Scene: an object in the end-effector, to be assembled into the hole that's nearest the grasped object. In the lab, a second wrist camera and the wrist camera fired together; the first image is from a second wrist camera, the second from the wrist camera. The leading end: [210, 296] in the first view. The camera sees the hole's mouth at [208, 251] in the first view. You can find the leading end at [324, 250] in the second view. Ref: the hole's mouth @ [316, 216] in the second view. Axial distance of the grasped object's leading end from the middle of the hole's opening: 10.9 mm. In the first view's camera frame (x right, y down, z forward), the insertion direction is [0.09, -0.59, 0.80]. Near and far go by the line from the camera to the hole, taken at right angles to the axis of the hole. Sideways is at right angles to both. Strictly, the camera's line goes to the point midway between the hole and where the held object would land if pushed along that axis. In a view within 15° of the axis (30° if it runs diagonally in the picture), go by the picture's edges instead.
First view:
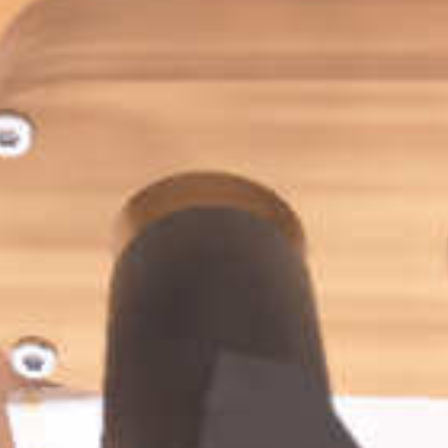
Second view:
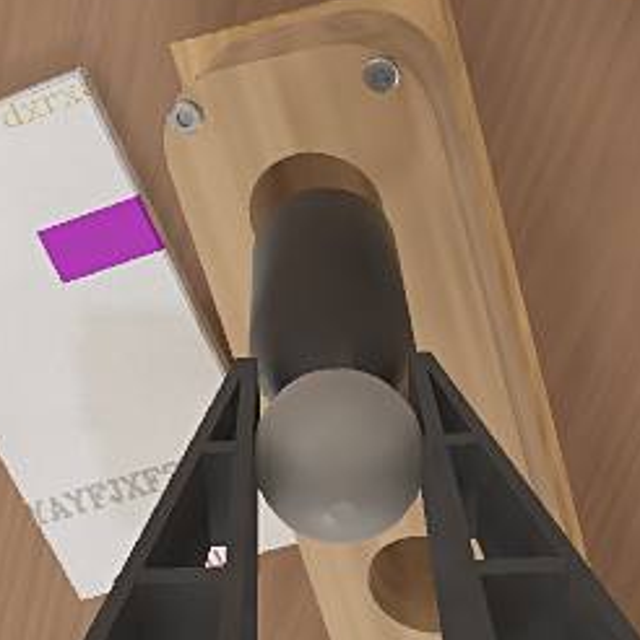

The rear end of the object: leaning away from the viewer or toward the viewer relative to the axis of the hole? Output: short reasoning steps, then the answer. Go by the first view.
Leading end at [210, 296]
10 mm back along its center line: [213, 349]
If it were straight, that would be at [205, 368]
The difference has a component of 17.6 px toward the viewer
At about 8.38 px/mm, that's 17.6 / 8.38 = 2.1 mm
Its rear end leans asin(2.1 / 10) = 12° that way, so its leading end points away from the viewer
So: Toward
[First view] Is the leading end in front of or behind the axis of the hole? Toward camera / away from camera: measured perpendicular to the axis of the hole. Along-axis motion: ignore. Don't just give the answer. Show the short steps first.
The first view: leading end at [210, 296], hole at [208, 251]
The second view: leading end at [324, 250], hole at [316, 216]
Let g be the gap along the axis, d the offset away from the first view's camera, and s the offset to the right in the first view
s ≈ 0.5 mm
In the first view it looks 4.2 mm out along the axis: 0.62 g + 0.78 d = 4.2
In the second view it looks 3.0 mm across the axis (right is positive): -0.83 d + 0.56 s = 3.0
Solving: g = 10.9 mm, d = -3.3 mm
So: In front
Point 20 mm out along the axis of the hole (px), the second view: [286, 280]
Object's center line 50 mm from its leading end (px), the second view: [341, 491]
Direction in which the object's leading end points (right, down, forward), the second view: [0.02, -0.42, 0.91]
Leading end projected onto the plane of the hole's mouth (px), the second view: [338, 217]
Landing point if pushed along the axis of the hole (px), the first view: [215, 226]
